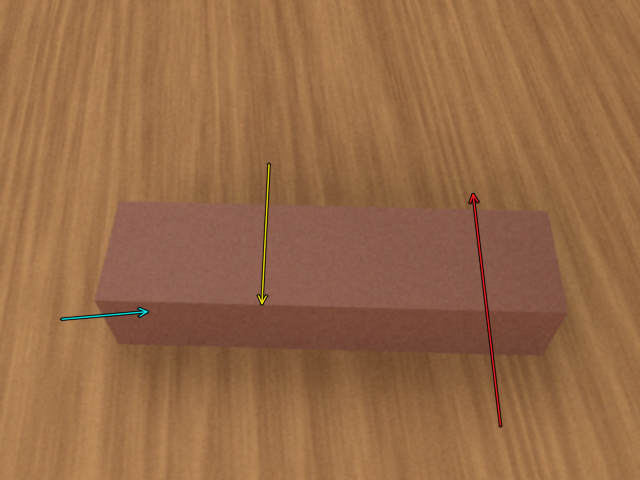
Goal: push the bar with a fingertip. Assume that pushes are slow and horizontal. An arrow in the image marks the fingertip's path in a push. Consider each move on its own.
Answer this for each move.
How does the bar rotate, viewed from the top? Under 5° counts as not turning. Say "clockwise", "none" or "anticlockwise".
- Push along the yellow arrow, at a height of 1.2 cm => anticlockwise
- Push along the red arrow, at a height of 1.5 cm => anticlockwise
